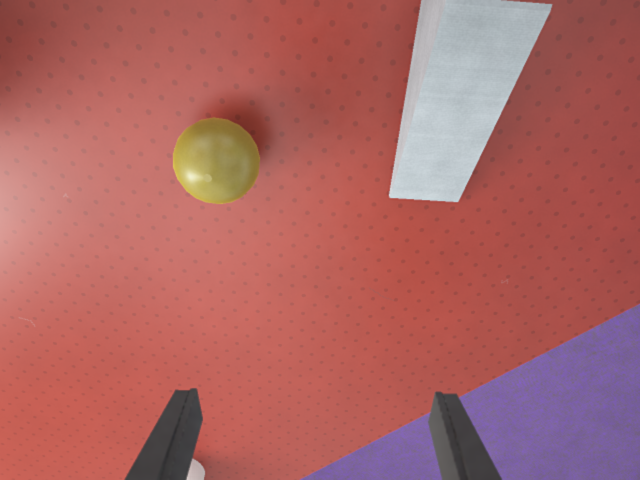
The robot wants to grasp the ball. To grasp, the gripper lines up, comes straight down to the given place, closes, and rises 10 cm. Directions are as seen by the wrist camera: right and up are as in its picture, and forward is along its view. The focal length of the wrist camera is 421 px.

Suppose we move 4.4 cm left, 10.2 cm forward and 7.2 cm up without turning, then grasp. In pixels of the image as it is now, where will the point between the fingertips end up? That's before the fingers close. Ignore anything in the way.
(219, 151)

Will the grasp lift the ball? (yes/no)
yes

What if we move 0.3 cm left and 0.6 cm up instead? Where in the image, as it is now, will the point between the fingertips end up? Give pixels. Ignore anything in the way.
(303, 377)

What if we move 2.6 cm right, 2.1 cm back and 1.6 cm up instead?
(486, 356)

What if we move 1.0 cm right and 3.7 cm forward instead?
(352, 354)

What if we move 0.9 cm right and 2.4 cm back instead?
(375, 469)
